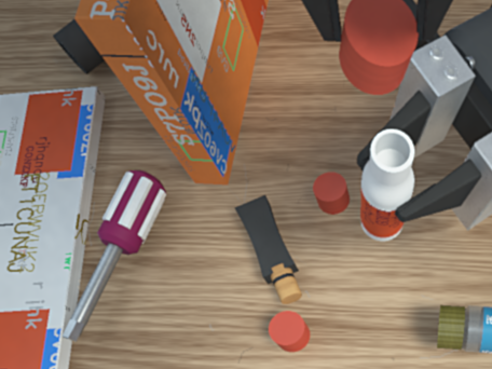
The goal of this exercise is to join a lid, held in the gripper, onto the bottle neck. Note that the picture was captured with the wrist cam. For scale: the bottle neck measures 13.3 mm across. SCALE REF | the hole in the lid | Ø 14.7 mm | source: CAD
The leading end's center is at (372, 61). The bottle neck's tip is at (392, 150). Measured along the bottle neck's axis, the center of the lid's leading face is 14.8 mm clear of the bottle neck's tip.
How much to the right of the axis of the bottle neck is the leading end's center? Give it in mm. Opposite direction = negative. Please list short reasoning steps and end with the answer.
Leading end at (372, 61), bottle neck at (392, 150)
Gap along the axis ≈ 14.8 mm
Pushed straight on, it lands at (370, 97)
Its miss has a component of 26.9 px to the left
Scale that way ≈ 3.31 px/mm
Offset = 26.9 / 3.31 = 8.1 mm
=> -8.1

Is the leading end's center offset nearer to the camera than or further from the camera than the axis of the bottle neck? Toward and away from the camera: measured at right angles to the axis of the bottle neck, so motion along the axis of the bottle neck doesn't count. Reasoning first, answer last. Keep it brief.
Leading end at (372, 61), bottle neck at (392, 150)
Gap along the axis ≈ 14.8 mm
Pushed straight on, it lands at (370, 97)
Its miss has a component of 49.5 px further from the camera
Scale that way ≈ 3.21 px/mm
Offset = 49.5 / 3.21 = 15.4 mm
=> further

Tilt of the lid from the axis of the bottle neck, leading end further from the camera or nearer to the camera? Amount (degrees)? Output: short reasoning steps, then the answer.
If it were straight, the lid would be seen about 37° from end-on
It's seen about 36° from end-on
Its back end leans 37 - 36 = 1° nearer to the camera, so its leading end points further from the camera
=> further, 1°

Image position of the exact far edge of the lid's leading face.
(376, 27)

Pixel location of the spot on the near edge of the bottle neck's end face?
(390, 171)

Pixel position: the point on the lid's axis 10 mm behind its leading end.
(380, 34)

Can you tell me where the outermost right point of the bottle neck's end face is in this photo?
(414, 153)

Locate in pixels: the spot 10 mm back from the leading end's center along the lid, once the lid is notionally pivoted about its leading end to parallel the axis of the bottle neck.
(374, 31)
